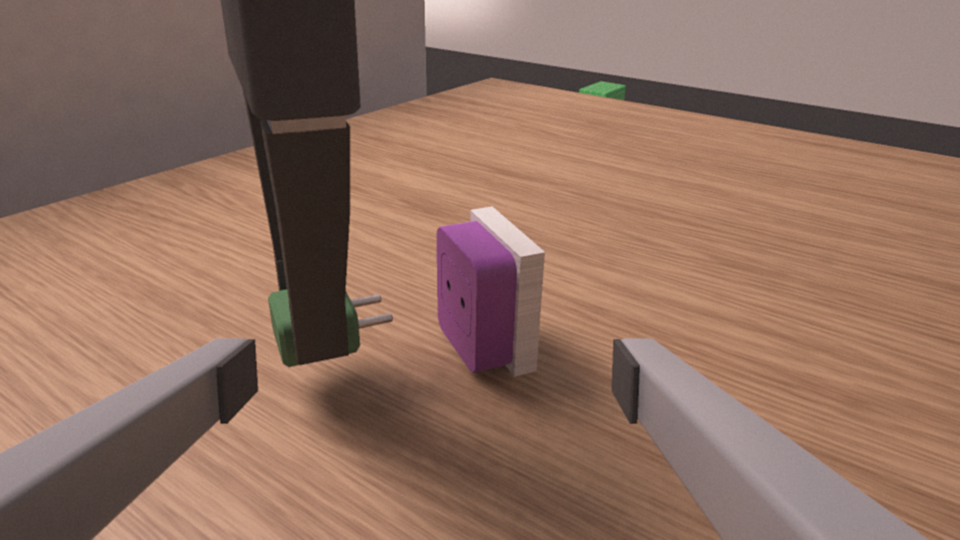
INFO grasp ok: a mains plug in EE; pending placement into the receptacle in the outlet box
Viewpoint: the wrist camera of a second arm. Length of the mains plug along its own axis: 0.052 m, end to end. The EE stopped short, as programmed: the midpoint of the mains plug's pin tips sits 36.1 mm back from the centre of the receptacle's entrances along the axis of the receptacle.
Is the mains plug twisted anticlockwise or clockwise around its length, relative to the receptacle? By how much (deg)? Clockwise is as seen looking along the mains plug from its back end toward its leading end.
0°
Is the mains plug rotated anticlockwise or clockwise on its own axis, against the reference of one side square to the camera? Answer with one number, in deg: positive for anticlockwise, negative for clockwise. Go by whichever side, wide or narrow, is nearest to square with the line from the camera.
-32
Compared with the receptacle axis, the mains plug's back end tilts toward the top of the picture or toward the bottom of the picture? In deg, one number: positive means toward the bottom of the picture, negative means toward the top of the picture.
0
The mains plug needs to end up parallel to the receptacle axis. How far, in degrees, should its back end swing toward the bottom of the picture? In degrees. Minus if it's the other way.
0
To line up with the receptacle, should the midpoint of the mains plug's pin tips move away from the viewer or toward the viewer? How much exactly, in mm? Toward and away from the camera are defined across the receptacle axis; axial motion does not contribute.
toward, 0.2 mm
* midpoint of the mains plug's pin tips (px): [386, 307]
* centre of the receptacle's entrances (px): [455, 293]
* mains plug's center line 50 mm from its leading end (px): [280, 328]
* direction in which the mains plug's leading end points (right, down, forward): [0.91, -0.17, 0.36]
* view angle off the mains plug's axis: 77°
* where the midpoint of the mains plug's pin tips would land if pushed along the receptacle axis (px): [455, 293]
